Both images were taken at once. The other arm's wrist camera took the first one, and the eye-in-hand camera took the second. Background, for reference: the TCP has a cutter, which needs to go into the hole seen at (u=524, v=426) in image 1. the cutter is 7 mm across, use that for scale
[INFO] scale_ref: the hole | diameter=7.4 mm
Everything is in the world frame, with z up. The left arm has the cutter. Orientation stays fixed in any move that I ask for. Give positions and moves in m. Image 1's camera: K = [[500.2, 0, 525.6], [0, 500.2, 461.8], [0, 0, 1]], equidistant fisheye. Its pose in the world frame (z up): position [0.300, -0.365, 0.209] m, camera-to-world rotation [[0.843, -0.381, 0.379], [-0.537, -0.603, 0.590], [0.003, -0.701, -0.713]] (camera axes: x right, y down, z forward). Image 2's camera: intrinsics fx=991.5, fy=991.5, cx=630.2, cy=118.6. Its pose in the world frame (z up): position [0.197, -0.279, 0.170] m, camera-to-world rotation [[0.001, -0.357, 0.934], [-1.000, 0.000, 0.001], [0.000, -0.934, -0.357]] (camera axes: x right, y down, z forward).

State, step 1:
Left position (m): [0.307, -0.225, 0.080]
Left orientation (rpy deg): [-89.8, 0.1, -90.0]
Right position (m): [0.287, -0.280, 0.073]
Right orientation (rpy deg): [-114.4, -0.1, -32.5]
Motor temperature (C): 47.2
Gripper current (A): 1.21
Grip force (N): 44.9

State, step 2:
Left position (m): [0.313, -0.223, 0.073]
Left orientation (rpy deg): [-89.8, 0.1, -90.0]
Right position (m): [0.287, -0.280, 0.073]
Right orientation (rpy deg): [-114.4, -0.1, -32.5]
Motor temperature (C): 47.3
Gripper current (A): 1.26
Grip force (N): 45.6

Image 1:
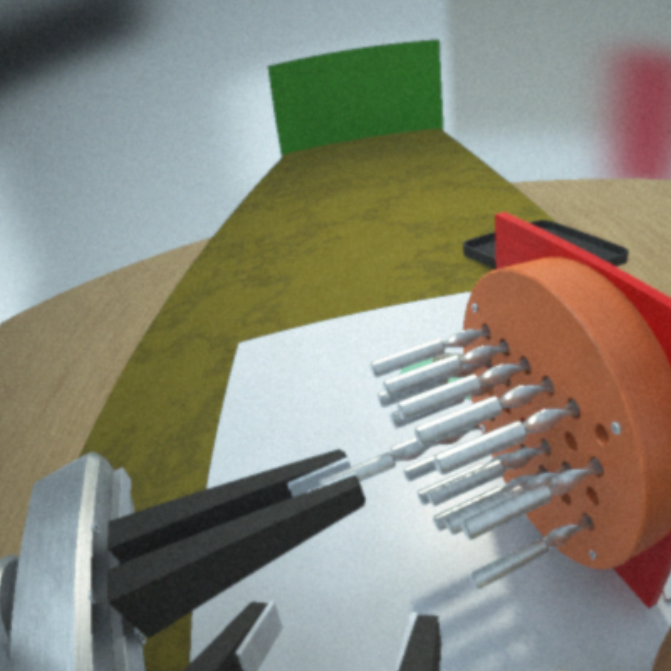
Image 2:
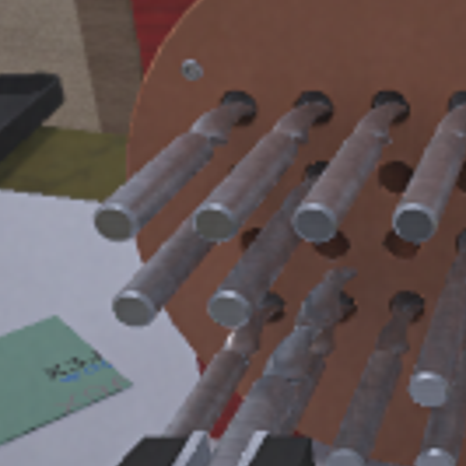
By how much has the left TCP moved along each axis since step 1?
[0.006, 0.002, -0.007]
